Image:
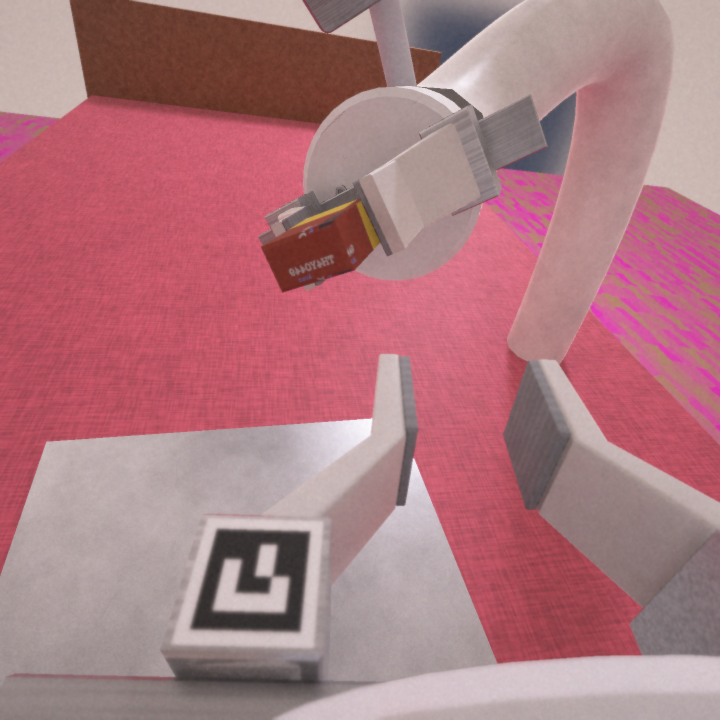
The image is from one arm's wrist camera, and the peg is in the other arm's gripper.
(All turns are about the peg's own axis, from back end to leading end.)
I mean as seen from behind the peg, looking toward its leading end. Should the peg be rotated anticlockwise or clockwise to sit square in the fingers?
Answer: clockwise
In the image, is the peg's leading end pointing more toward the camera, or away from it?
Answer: toward
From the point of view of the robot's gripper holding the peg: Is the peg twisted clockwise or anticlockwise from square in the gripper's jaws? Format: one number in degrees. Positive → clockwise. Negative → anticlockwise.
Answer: -5
